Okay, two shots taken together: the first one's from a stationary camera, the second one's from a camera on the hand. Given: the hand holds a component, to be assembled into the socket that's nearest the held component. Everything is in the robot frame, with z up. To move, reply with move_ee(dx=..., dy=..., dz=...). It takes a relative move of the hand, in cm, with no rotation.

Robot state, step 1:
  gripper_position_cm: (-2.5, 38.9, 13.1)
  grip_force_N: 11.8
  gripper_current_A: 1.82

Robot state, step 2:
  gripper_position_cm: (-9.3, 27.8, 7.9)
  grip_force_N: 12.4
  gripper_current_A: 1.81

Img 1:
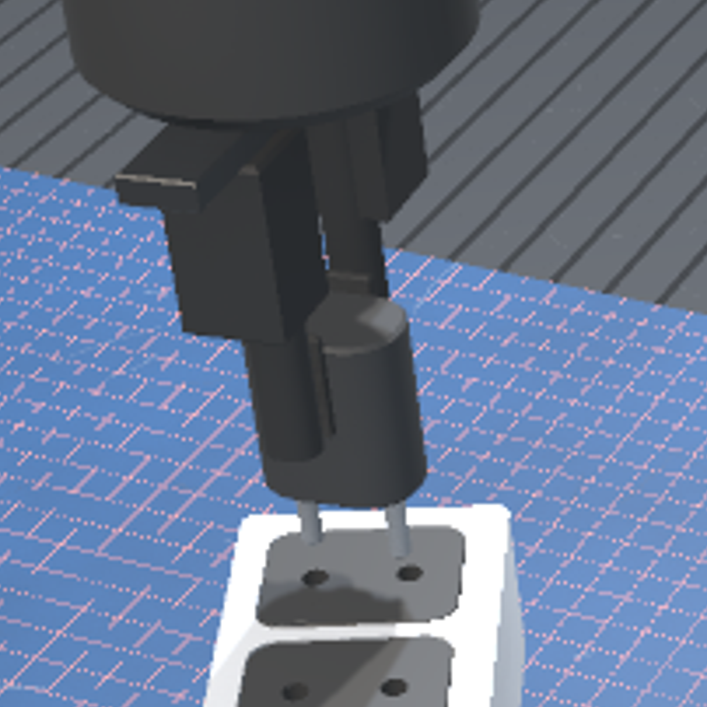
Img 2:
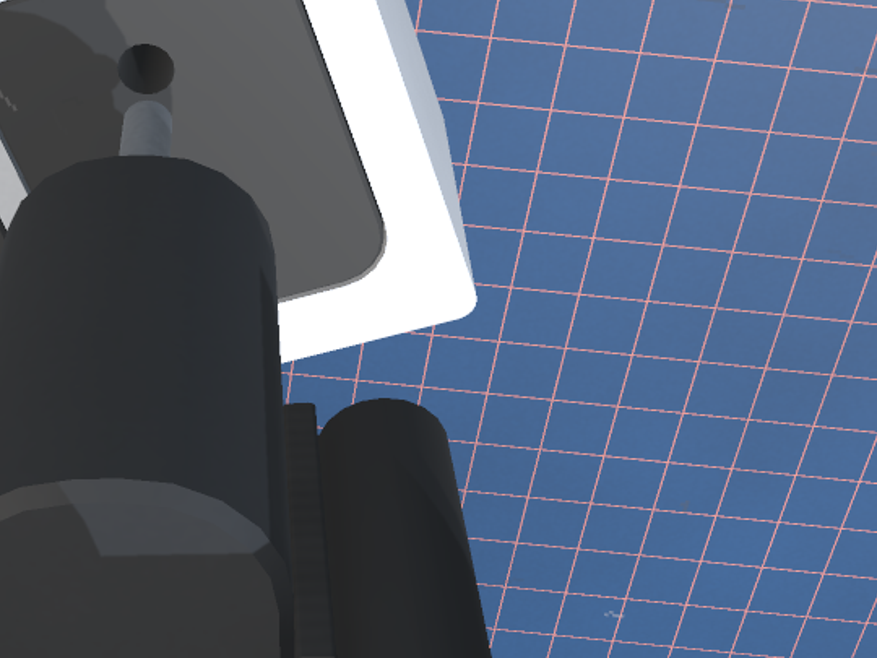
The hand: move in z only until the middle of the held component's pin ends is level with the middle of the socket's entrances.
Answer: move_ee(dx=0.0, dy=0.0, dz=-0.9)
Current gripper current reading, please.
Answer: 1.81 A
